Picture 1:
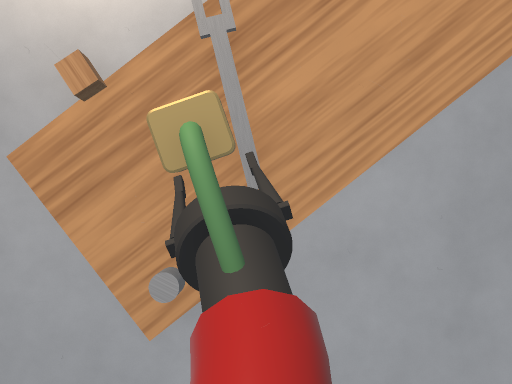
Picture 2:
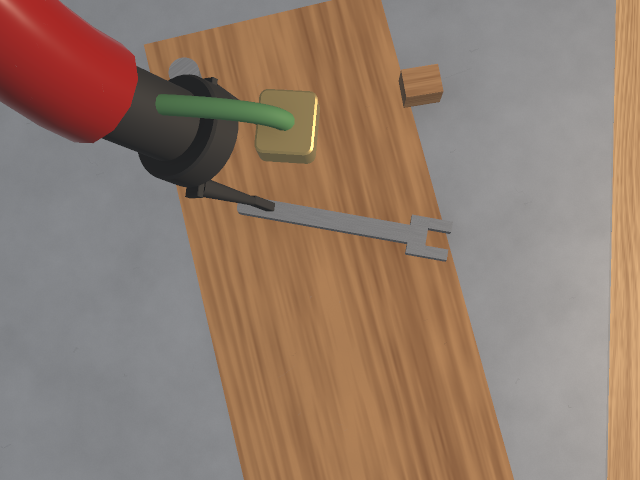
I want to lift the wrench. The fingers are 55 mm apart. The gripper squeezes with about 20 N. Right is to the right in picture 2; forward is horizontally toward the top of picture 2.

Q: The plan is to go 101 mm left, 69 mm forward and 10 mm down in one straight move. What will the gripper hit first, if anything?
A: The solid steel cylinder
